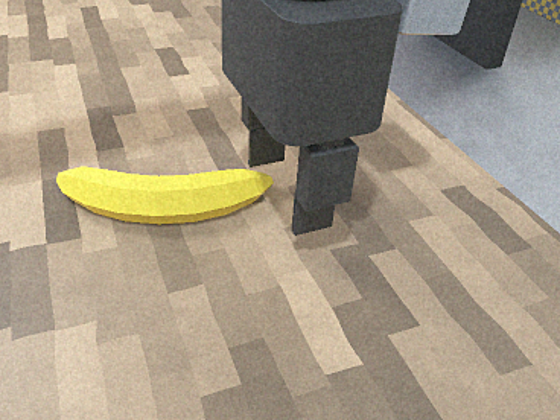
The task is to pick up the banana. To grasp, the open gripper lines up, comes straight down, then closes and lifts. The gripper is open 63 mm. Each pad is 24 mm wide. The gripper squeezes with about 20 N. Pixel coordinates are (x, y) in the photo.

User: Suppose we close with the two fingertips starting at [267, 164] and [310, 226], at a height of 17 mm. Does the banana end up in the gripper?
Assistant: No.
